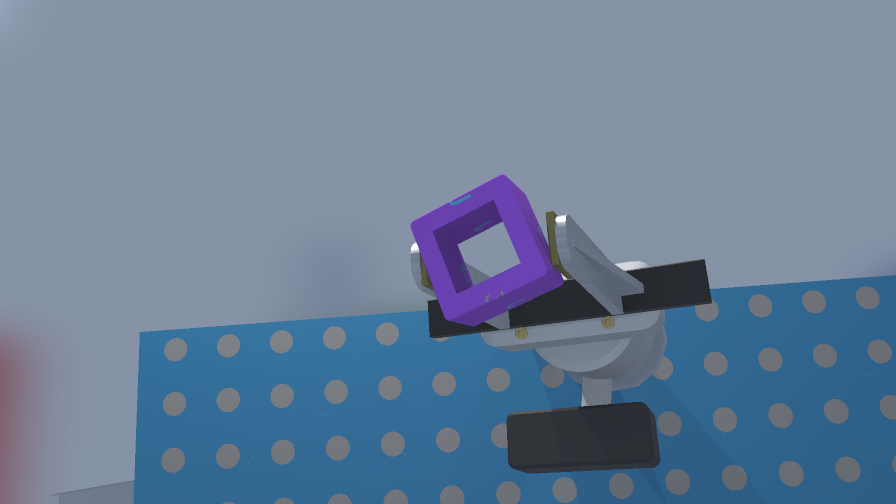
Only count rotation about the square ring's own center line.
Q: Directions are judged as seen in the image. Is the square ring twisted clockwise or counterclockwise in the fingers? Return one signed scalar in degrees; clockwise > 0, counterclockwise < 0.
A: -17
